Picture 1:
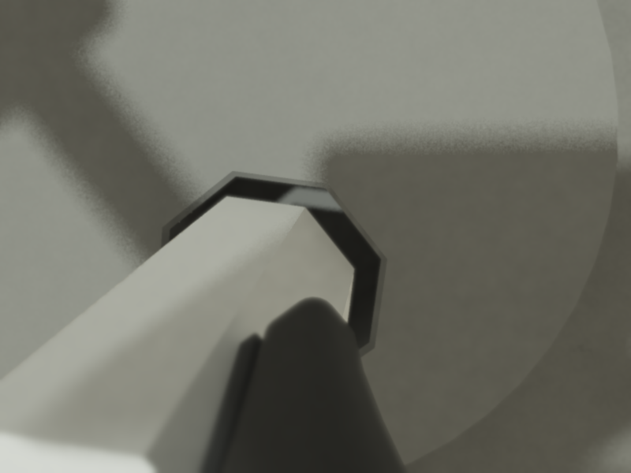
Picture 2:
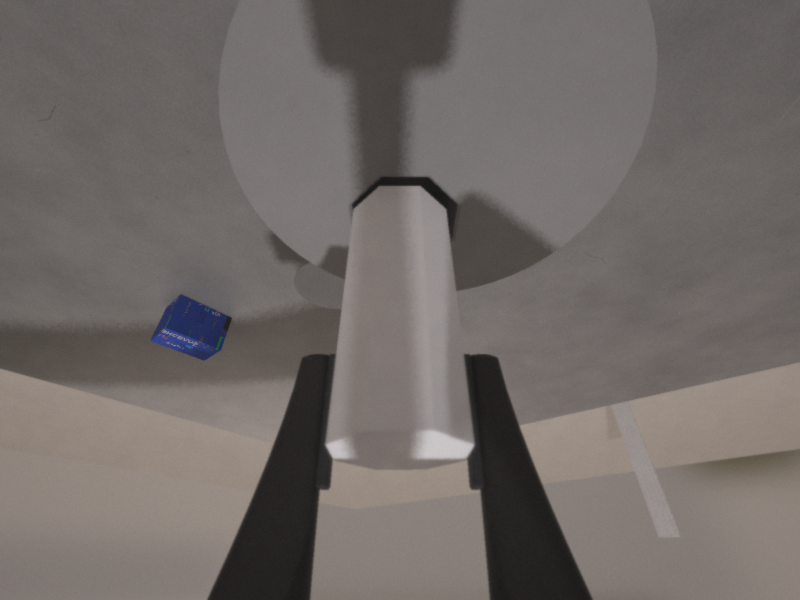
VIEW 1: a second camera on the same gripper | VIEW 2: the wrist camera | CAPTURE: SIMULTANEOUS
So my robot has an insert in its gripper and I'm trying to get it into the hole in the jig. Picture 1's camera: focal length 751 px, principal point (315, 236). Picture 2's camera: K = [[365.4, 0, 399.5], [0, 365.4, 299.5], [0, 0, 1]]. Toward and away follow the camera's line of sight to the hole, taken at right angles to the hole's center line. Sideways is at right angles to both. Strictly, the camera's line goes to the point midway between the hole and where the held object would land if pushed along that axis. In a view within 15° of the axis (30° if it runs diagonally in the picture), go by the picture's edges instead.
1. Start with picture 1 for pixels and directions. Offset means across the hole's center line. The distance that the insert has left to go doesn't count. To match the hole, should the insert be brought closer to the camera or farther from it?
Closer

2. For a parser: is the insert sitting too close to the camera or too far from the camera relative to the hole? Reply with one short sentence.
It is too far from the camera.

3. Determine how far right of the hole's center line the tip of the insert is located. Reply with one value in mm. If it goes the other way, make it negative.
-1.2

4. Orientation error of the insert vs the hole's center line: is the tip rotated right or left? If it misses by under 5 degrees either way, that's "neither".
neither
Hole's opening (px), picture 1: (268, 287)
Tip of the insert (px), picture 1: (257, 292)
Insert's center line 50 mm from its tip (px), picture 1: (158, 451)
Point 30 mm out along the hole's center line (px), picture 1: (225, 361)
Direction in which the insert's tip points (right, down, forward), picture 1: [0.12, -0.24, 0.96]
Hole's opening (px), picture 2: (404, 223)
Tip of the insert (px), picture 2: (399, 224)
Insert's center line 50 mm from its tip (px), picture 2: (399, 352)
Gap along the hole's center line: 1.3 mm
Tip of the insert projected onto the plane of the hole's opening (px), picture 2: (399, 221)
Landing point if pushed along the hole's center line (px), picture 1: (258, 289)

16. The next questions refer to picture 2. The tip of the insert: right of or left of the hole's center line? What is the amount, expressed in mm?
Left, 1.6 mm

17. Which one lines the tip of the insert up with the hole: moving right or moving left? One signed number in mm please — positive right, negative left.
+1.6
